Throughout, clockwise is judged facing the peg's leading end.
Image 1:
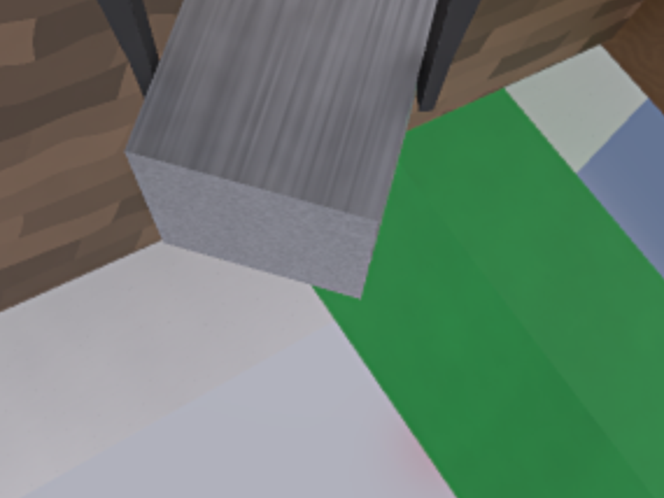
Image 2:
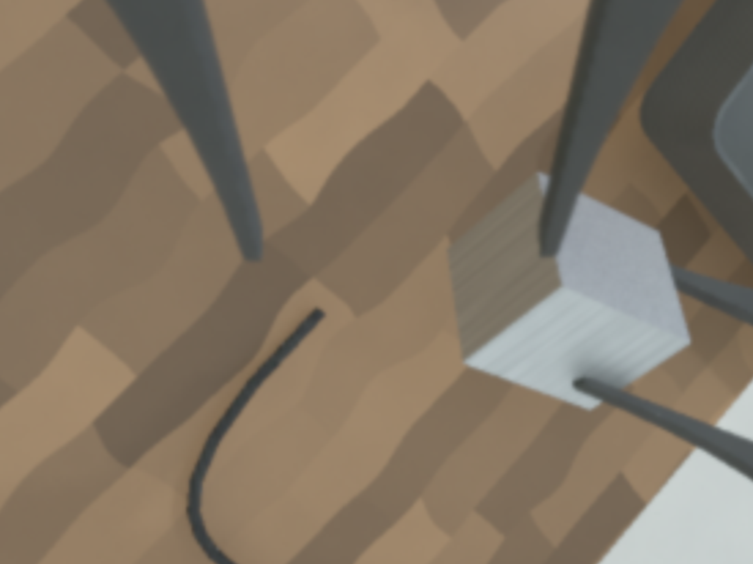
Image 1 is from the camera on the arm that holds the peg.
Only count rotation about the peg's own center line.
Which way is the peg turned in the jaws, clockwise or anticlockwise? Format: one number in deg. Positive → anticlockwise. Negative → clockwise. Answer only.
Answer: 17
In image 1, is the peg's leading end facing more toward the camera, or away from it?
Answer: Away
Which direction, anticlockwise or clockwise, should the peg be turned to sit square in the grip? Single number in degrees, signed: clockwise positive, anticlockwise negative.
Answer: 17
